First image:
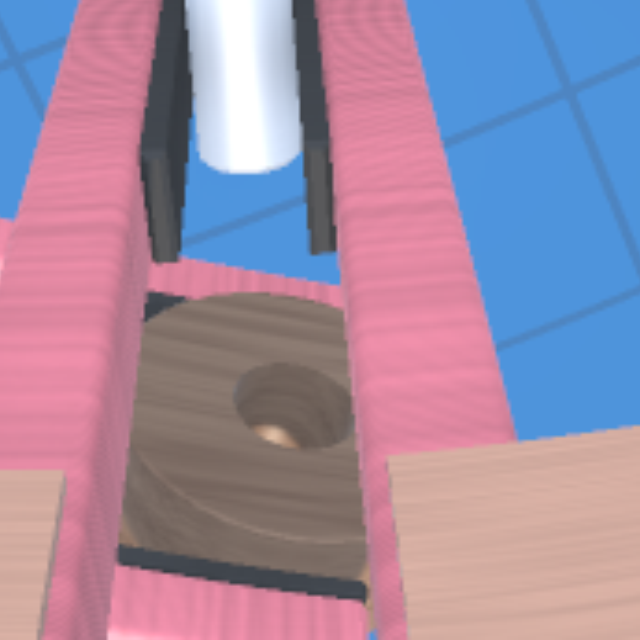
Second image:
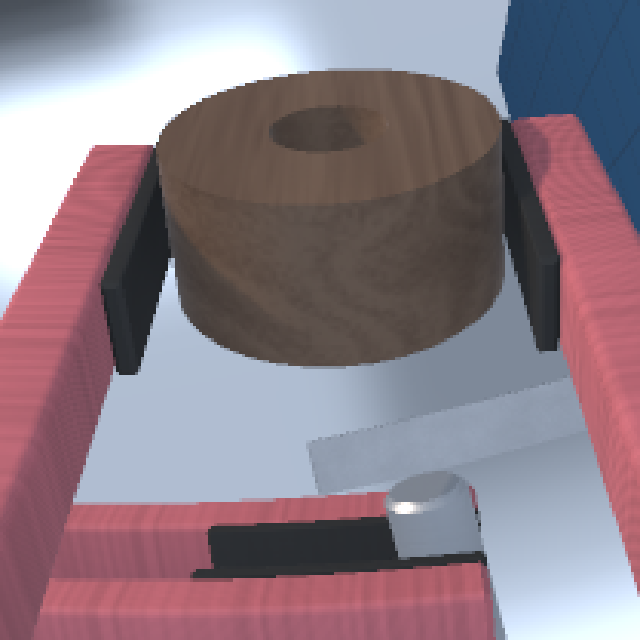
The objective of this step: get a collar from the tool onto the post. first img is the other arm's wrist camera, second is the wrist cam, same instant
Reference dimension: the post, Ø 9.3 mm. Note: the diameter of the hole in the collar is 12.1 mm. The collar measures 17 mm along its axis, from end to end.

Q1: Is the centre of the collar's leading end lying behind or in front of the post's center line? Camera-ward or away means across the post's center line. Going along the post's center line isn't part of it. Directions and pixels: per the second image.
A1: behind
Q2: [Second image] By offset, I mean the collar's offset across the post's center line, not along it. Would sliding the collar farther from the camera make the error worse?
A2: Yes
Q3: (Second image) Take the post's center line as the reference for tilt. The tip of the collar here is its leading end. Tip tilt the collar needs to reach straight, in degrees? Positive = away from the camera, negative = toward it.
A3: -17.7°
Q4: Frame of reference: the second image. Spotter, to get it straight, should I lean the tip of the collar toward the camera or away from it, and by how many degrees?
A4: Toward the camera, 17.7°
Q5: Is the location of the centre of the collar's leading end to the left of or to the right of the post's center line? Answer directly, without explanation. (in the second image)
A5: left
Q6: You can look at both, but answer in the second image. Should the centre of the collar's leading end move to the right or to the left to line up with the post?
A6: right
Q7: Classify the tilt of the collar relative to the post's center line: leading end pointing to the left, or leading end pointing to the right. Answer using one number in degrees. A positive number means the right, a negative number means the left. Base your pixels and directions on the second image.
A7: -8.3
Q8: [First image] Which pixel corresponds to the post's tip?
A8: (251, 157)
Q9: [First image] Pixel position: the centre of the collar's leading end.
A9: (295, 405)
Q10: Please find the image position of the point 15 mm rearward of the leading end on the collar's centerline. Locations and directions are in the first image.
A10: (261, 506)
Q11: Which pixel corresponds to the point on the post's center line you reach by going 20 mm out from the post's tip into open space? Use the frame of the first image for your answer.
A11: (266, 345)
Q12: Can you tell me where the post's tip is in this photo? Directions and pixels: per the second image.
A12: (424, 487)
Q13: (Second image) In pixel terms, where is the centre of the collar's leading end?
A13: (341, 276)
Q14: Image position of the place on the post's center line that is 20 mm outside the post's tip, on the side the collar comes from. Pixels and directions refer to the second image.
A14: (380, 320)
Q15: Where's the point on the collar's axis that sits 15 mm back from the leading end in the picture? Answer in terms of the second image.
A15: (330, 148)
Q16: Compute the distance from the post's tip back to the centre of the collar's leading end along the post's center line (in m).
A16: 0.0251 m
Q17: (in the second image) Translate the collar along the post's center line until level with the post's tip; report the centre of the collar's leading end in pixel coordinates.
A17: (395, 484)
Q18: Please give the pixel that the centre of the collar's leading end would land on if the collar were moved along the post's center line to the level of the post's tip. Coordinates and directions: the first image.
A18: (277, 168)
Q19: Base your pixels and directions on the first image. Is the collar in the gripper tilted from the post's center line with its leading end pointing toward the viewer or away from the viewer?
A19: toward
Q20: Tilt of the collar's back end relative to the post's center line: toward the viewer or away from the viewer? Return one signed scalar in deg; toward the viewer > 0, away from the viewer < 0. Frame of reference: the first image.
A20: -10.8
